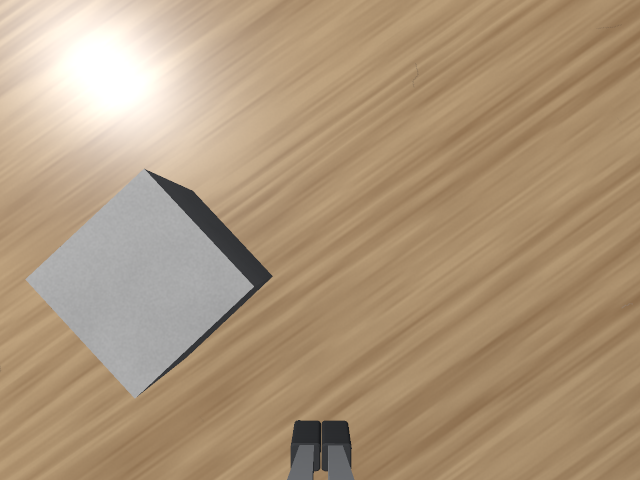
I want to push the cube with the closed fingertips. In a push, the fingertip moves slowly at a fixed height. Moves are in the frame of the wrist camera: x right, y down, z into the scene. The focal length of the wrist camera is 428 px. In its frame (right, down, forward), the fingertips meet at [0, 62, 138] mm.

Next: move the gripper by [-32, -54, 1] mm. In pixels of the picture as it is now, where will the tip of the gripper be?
[223, 263]

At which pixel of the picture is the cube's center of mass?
[168, 277]

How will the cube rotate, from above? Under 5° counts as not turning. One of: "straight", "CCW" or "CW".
CCW

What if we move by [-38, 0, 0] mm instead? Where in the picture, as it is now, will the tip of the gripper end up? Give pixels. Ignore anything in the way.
[203, 432]

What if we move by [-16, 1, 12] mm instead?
[274, 417]

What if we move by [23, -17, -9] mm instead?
[397, 388]
